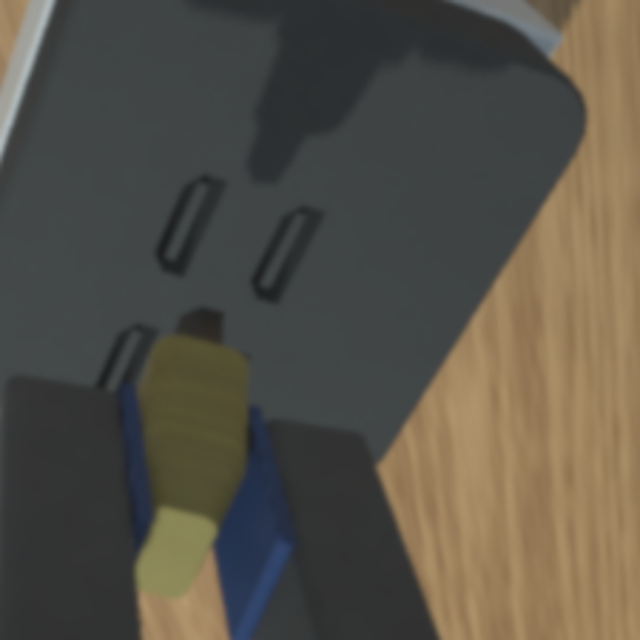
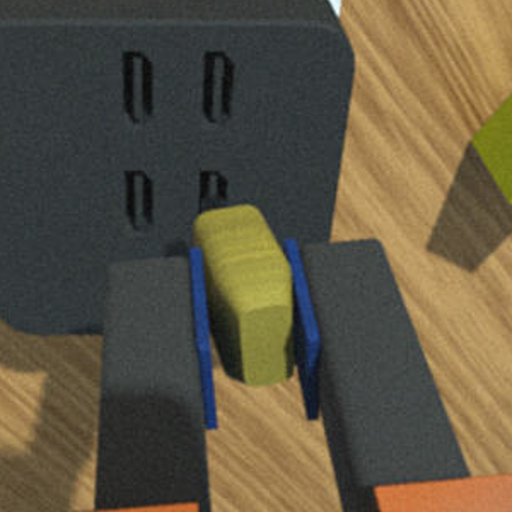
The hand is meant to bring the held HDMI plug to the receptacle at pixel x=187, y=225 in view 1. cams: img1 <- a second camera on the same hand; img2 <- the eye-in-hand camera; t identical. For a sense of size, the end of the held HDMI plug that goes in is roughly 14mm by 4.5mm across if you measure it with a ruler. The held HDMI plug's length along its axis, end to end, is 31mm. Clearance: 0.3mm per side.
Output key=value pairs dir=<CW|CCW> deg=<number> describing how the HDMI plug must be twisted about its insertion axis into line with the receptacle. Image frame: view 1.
dir=CW deg=6
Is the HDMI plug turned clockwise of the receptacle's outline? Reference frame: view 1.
No.
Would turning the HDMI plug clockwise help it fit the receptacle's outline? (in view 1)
Yes.
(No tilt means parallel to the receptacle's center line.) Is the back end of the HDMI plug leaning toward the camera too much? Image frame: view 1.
No
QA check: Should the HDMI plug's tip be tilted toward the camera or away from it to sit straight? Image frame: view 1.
The tip should be tilted 3° away from the camera.
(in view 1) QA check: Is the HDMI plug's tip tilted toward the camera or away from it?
The tip is tilted 3° toward the camera.
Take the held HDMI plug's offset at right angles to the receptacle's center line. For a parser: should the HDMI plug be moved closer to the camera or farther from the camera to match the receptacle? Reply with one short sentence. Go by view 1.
It should be moved closer to the camera.
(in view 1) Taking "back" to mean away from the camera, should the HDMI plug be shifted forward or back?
forward
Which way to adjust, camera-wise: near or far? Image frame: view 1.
Near.
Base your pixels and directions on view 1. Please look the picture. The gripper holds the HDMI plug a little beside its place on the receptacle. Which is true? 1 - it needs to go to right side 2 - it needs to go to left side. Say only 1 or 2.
1
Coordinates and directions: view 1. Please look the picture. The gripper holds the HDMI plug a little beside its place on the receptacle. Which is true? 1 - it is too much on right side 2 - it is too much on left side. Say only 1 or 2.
2
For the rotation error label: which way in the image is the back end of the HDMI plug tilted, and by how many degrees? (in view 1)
Left, 11°
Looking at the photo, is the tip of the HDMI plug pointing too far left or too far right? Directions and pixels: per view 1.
It's pointing too far right.
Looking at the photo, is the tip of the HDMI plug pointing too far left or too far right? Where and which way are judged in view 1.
It's pointing too far right.
